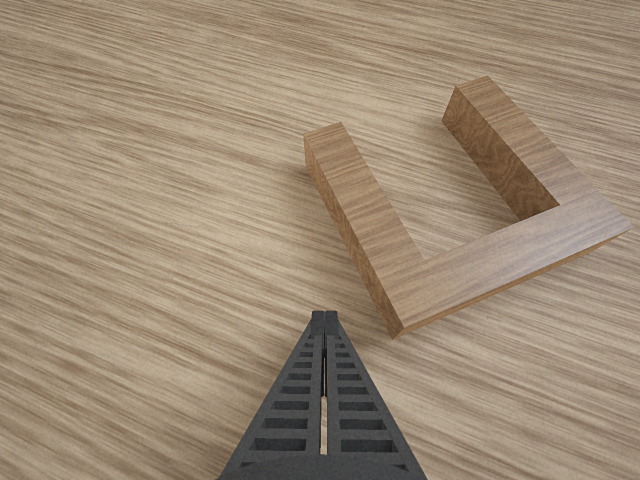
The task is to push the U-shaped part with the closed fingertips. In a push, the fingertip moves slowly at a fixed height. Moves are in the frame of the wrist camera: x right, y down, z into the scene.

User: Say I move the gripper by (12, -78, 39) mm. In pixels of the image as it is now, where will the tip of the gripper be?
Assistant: (344, 178)

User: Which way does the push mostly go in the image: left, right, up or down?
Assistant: up

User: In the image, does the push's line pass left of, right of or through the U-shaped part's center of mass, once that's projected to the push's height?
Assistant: Left of it

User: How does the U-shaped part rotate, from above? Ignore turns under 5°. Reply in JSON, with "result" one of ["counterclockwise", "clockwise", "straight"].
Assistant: {"result": "clockwise"}
